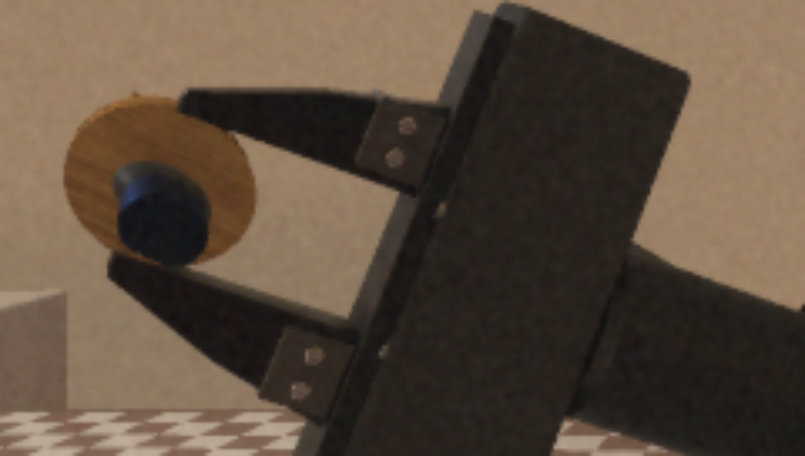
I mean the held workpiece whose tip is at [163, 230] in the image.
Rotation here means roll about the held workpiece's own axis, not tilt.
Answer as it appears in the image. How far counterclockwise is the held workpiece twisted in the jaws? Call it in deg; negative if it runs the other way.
-8
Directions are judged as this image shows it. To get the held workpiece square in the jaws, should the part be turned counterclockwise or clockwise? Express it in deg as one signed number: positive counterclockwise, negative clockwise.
8
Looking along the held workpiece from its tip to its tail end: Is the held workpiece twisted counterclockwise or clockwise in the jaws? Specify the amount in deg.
clockwise, 8 degrees
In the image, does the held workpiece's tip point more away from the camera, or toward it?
toward
